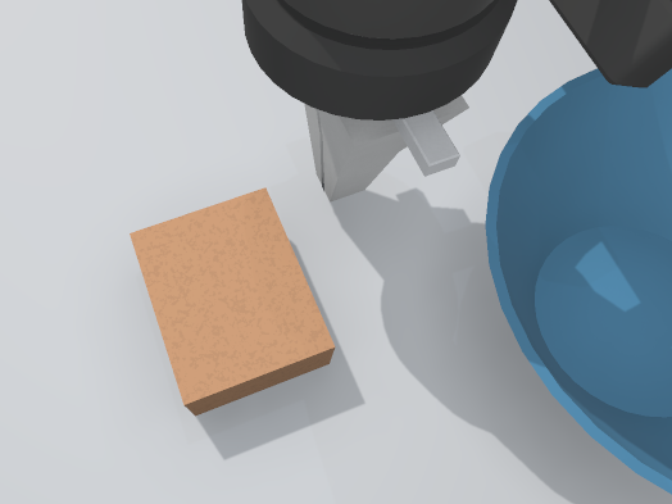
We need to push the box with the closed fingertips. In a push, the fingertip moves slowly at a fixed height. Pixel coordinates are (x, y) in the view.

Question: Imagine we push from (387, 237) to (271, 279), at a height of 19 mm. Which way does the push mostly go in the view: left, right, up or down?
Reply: left

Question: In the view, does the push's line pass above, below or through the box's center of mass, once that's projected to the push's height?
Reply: Through it

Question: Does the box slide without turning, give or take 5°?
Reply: Yes
